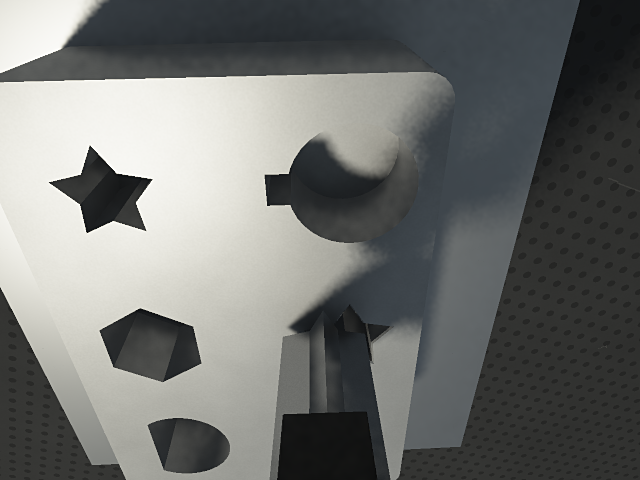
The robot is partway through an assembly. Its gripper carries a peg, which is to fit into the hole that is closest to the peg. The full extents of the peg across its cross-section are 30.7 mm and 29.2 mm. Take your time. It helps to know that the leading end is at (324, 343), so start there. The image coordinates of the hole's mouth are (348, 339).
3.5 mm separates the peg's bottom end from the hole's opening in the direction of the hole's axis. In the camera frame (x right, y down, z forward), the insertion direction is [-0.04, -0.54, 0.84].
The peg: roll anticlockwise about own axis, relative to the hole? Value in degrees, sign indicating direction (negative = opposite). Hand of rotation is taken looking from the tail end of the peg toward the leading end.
0.7

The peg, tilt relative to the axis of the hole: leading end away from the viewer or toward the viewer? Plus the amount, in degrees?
Away, 7.3 degrees
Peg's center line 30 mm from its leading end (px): (326, 404)
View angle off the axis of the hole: 45.7 degrees

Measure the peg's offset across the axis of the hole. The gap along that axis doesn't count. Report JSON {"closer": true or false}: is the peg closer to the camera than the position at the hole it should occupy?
{"closer": true}

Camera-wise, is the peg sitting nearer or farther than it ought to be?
nearer
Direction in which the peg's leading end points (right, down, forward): [-0.02, -0.43, 0.90]
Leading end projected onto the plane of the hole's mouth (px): (323, 337)
